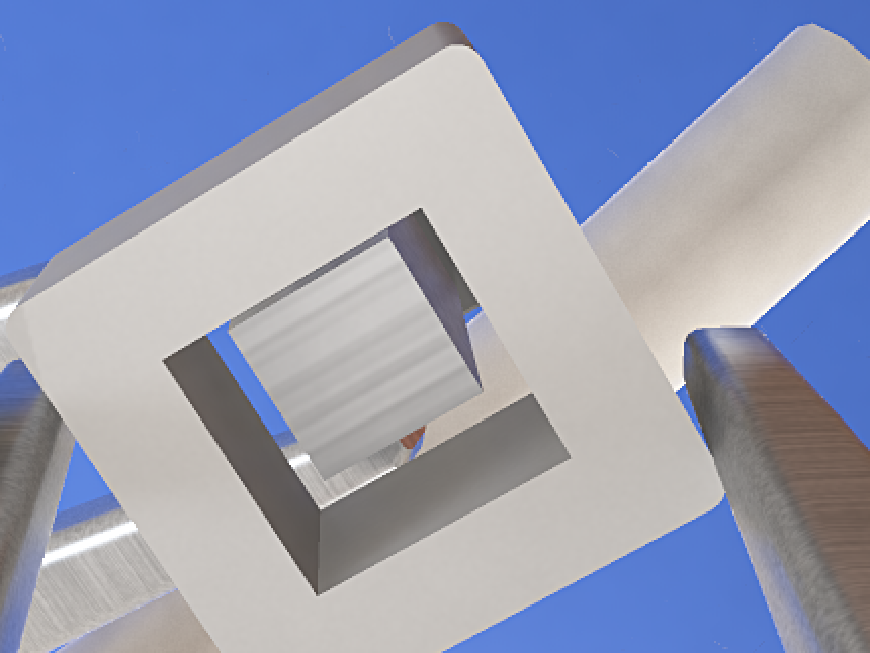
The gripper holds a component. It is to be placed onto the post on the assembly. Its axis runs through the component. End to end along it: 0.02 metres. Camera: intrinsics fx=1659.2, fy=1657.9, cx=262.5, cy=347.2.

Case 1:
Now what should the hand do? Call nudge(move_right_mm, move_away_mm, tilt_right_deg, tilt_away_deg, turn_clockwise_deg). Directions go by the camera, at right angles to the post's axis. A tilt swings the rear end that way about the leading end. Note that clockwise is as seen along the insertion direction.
nudge(-0.9, 2.0, 0, 0, 0)
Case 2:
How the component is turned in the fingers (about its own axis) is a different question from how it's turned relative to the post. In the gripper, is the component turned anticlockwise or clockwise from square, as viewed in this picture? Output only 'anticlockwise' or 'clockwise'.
anticlockwise
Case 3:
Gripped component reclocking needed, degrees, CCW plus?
-28.2°
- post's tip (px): (355, 361)
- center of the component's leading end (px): (364, 342)
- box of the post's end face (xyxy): [227, 236, 483, 481]
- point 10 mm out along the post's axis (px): (356, 394)
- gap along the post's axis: 0.6 mm
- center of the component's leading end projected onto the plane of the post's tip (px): (364, 341)
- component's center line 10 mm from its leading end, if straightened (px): (365, 374)
